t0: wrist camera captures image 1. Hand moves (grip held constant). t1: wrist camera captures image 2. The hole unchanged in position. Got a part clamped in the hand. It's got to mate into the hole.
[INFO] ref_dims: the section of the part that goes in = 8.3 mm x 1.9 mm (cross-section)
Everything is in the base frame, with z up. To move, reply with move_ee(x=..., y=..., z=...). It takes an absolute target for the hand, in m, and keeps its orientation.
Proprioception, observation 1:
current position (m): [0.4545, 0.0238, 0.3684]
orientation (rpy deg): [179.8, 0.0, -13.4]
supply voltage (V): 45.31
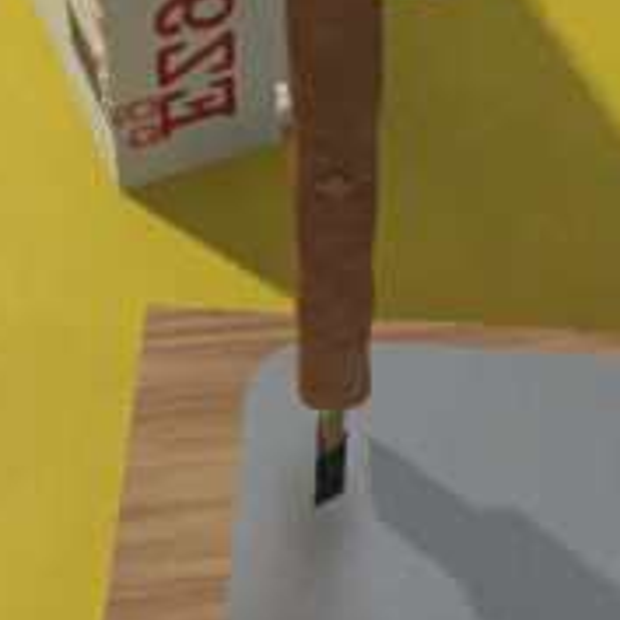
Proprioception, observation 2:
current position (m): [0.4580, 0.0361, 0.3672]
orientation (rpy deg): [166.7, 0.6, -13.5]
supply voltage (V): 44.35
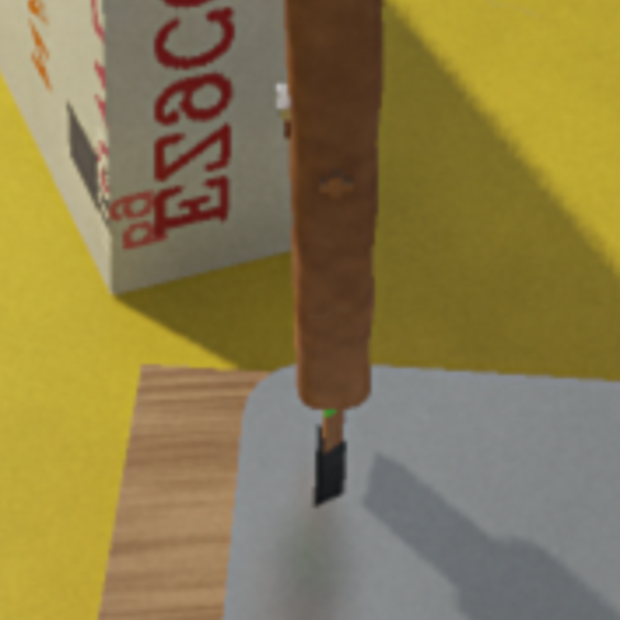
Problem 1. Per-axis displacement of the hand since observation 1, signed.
[0.0035, 0.0123, -0.0012]
